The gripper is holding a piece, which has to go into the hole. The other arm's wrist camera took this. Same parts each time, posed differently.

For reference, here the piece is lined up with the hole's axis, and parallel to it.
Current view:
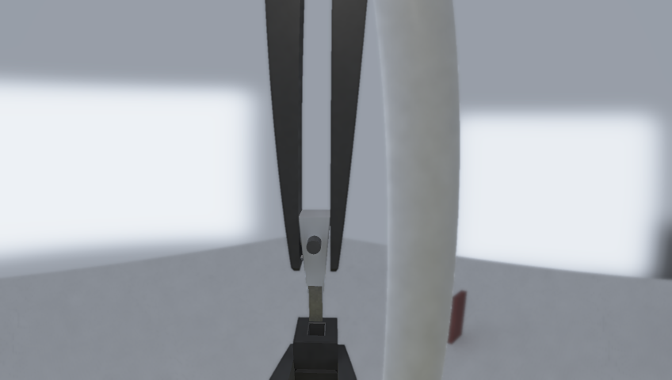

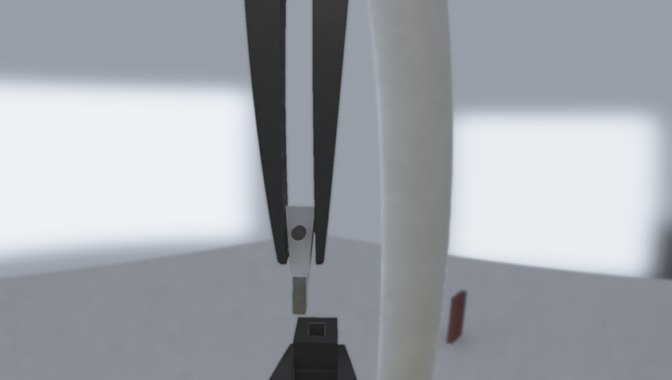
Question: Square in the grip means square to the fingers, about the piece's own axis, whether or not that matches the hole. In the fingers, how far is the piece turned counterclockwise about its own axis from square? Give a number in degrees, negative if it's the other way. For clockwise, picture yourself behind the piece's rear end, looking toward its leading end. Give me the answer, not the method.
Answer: 0
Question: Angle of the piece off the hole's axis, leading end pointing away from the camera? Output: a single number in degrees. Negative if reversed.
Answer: -8
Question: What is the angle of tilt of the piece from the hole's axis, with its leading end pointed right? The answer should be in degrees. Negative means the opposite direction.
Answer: -2
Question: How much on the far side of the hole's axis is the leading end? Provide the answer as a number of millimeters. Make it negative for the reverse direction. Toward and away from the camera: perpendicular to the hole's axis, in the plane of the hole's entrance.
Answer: 1.8
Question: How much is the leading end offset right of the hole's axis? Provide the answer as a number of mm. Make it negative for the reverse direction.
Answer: -6.0
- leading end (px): [300, 311]
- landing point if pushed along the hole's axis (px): [300, 326]

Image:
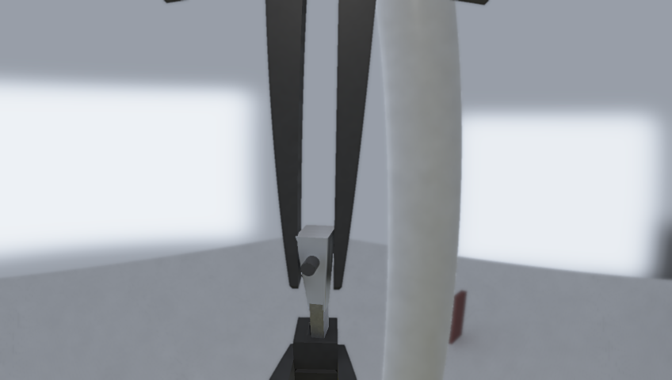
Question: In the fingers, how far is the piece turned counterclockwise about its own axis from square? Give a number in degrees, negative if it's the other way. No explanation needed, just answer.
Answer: -11
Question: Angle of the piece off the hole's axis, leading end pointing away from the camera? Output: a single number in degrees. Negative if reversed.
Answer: 3
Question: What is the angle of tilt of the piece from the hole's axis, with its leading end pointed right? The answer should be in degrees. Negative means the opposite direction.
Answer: 2
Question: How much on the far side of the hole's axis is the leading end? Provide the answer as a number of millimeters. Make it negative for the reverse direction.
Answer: -3.5
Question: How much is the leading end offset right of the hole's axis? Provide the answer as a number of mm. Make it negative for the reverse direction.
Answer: 1.4
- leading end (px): [320, 332]
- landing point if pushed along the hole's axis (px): [320, 333]

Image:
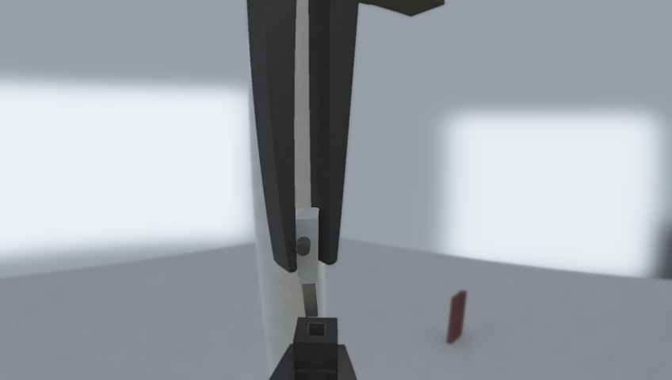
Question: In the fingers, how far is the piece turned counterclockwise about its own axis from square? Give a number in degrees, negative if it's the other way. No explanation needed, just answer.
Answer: -31
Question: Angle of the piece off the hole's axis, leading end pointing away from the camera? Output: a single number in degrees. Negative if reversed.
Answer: 5
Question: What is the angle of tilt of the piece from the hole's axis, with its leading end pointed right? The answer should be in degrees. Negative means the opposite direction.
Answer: 4
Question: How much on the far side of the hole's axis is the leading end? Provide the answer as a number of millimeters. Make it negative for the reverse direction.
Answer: 4.6
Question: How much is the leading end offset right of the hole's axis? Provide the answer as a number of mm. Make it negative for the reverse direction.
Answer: -1.5
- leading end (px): [312, 311]
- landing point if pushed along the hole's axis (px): [312, 322]

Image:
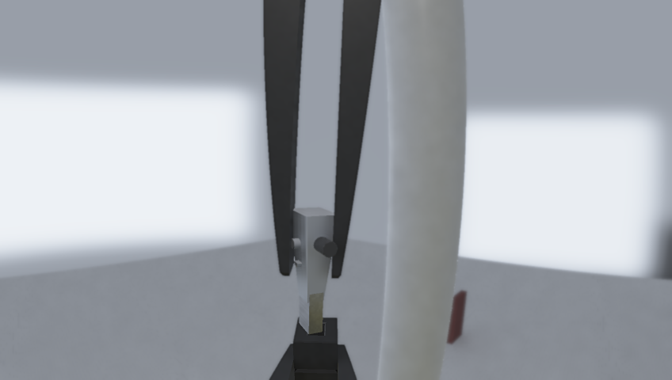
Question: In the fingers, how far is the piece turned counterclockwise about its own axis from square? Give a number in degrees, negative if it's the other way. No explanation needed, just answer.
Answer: 27
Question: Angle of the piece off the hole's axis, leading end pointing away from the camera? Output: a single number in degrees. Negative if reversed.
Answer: -1
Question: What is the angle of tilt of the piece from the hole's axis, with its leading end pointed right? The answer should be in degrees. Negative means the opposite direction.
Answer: -2
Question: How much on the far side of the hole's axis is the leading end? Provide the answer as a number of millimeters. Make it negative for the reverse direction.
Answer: -14.0
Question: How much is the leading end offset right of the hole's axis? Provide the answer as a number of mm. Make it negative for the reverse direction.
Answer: -2.1
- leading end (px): [310, 327]
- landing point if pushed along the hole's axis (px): [310, 348]

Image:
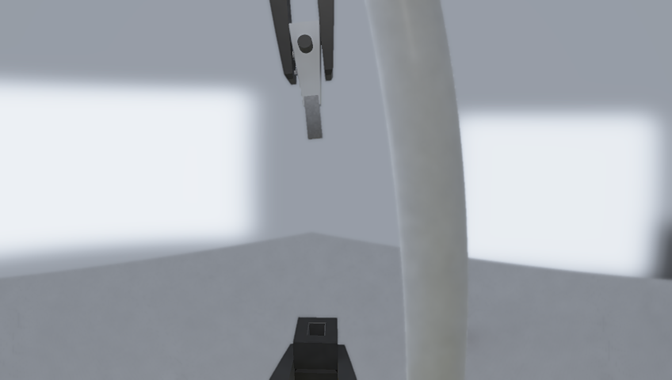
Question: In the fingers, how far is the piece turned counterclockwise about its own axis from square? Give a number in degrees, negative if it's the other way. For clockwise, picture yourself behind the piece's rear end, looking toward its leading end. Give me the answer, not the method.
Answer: 0
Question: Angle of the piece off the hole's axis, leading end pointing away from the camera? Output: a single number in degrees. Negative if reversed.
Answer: -1
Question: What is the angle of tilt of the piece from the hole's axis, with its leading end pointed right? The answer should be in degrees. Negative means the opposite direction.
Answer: 6
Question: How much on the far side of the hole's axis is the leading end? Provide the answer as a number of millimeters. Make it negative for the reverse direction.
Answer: 1.5
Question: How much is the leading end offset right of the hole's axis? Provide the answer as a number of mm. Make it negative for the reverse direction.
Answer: 0.1
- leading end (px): [315, 139]
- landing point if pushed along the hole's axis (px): [316, 326]

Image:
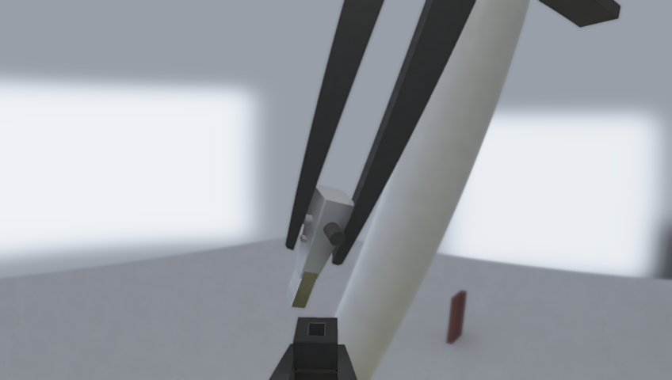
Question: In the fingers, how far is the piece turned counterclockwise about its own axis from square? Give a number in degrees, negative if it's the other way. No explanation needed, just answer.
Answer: 20
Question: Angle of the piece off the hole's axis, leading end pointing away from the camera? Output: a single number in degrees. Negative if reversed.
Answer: 9
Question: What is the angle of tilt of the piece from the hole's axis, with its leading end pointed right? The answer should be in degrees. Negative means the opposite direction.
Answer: -19
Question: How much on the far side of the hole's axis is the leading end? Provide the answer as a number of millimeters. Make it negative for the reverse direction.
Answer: -8.7
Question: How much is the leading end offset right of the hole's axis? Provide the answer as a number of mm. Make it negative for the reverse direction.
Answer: -7.2
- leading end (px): [295, 300]
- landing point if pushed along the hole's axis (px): [296, 340]
